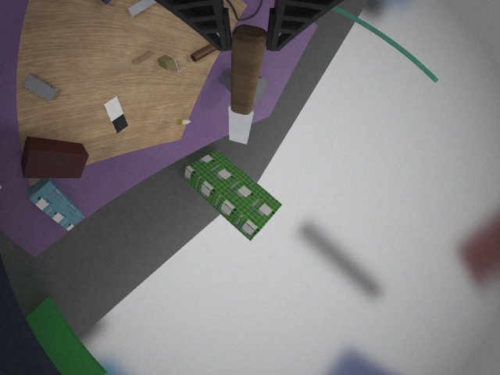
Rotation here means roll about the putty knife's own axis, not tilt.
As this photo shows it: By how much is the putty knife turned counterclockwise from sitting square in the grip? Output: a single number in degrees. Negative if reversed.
-15

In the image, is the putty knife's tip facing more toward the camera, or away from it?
away

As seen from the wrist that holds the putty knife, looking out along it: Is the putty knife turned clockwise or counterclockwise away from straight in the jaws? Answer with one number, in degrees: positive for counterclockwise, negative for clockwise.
-15
